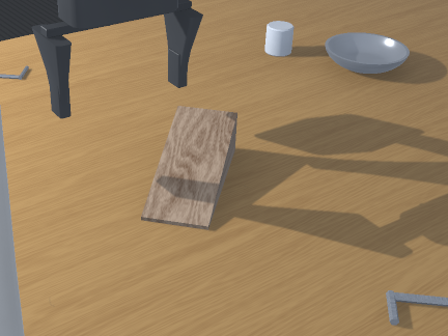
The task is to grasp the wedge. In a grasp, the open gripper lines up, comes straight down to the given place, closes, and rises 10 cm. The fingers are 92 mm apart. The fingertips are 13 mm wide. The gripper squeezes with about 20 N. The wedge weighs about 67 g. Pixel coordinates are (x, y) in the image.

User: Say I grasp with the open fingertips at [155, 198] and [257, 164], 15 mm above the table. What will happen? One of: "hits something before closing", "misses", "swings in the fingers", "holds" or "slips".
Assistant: slips
